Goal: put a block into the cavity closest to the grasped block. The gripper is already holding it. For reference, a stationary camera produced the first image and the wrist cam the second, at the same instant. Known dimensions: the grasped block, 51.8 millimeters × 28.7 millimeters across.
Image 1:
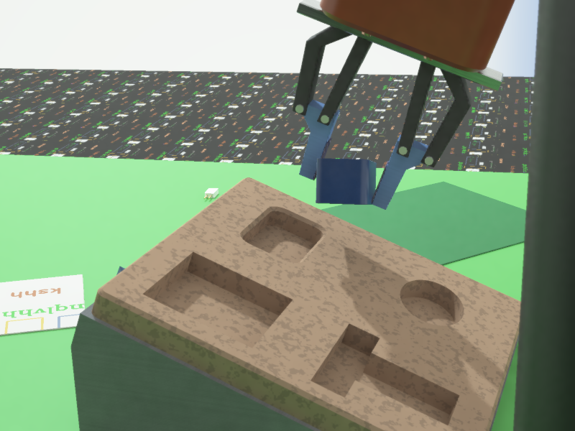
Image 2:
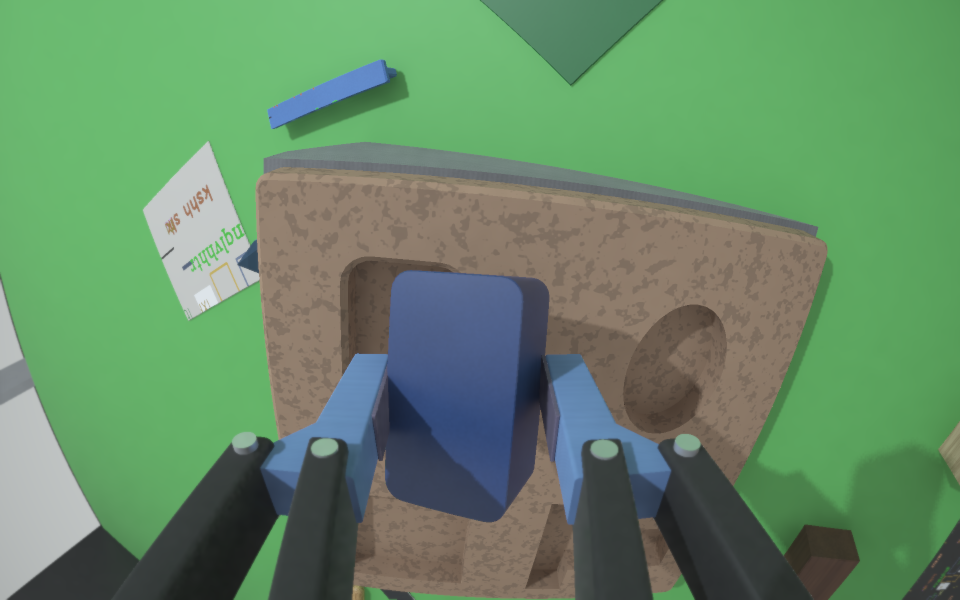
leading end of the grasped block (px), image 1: (346, 204)
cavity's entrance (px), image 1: (285, 233)
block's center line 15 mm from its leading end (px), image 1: (347, 177)
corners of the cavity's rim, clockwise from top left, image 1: (239, 237), (275, 205), (327, 229), (296, 264)
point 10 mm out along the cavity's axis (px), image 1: (290, 218)
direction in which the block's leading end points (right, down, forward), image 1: [-0.03, 1.00, 0.02]
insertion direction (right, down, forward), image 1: [-0.31, 0.86, 0.41]
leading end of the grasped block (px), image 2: (486, 378)
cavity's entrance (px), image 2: (401, 353)
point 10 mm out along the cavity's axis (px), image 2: (396, 370)
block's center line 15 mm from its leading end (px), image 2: (464, 391)
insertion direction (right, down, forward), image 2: [0.00, -0.38, 0.92]
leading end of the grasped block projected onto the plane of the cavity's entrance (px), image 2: (485, 329)
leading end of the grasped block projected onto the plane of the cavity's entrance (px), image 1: (330, 245)
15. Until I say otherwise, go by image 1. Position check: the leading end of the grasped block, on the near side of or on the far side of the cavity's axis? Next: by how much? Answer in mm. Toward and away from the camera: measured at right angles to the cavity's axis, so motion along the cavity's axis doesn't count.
6.6 mm to the far side
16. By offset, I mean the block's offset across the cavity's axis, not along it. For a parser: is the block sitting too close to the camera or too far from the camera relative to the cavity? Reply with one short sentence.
It is too far from the camera.
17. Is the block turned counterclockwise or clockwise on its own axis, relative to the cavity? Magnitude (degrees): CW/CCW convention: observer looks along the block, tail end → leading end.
6° counterclockwise
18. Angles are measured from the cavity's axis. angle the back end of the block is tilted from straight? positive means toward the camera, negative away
-23°
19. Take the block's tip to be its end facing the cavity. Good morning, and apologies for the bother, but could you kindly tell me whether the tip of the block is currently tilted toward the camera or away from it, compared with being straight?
Toward
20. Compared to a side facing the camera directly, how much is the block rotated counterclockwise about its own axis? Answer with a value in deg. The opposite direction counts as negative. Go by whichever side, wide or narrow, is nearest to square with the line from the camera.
-7
